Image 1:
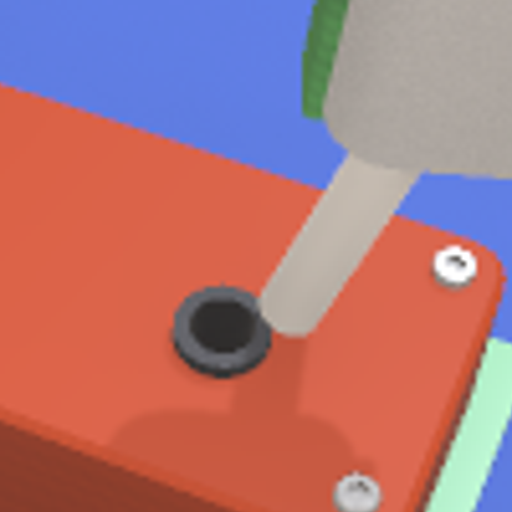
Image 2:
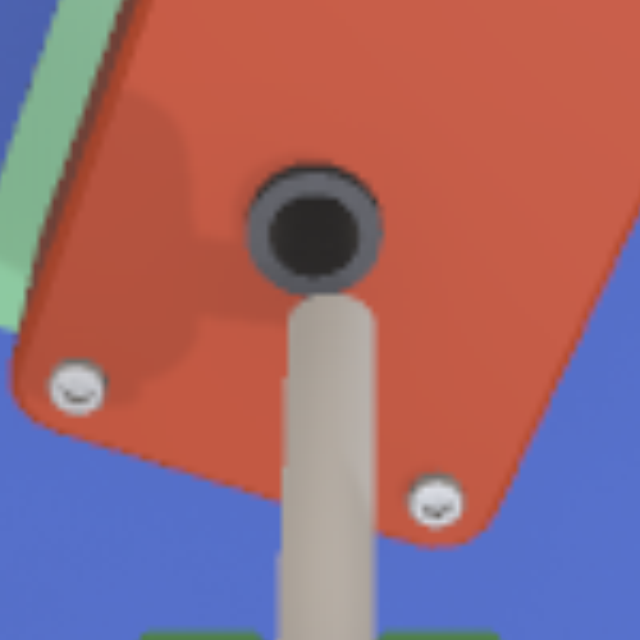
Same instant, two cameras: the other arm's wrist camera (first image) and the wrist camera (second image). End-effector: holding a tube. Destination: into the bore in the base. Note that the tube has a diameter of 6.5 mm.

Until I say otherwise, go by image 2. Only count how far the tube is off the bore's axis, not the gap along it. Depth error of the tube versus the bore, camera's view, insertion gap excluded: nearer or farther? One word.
farther

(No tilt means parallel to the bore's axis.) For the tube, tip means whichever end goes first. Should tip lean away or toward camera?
away

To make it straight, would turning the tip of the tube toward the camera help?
No

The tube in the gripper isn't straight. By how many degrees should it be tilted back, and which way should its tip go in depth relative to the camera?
15°, tip away from the camera

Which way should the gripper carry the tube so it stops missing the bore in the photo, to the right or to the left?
It should carry it to the left.

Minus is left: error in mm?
1 mm

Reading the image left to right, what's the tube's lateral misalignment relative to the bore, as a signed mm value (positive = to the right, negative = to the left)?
+1 mm
